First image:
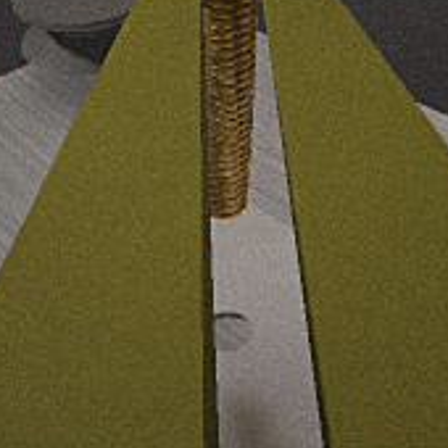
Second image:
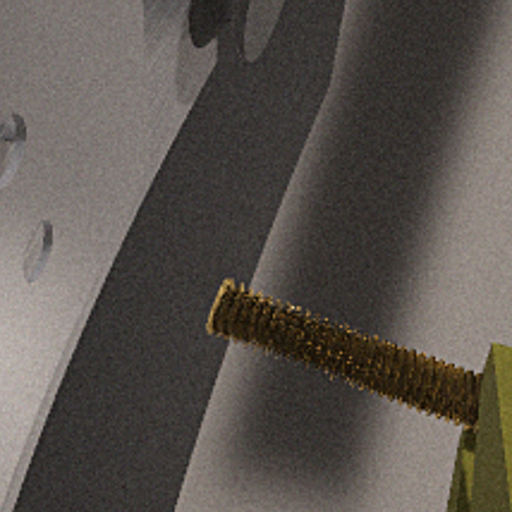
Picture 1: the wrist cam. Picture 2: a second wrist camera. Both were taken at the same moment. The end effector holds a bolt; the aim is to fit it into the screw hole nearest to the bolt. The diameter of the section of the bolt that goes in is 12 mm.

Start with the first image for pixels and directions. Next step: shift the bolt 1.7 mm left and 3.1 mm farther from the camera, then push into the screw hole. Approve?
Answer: No. That move goes the wrong way. Tilt the bolt's tail end 6° left, pivoting on its leading end. Move the bolt 1.7 mm left and 3.1 mm closer to the camera. Then slide it straight in.
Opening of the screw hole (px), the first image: [227, 331]
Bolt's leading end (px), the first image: [221, 204]
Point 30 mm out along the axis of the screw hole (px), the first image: [217, 242]
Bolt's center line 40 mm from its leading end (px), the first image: [226, 43]
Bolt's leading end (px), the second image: [216, 305]
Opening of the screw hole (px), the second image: [38, 251]
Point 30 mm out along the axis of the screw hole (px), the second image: [174, 291]
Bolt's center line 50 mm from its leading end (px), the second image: [453, 394]
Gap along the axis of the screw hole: 38.3 mm
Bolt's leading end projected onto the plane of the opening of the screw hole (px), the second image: [44, 254]
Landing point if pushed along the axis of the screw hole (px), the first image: [233, 321]
